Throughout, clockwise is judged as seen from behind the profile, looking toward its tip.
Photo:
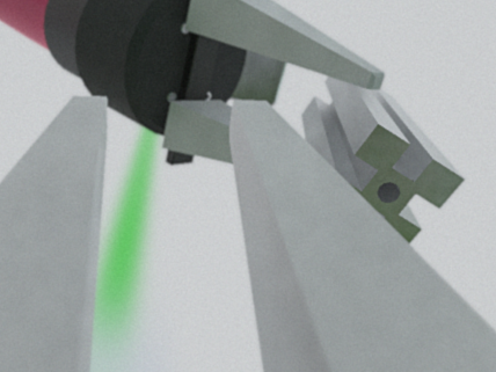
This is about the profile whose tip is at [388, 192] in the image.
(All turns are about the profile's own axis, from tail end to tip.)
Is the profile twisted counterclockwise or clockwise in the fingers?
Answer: Counterclockwise
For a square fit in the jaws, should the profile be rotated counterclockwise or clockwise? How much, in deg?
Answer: Clockwise, 19 degrees
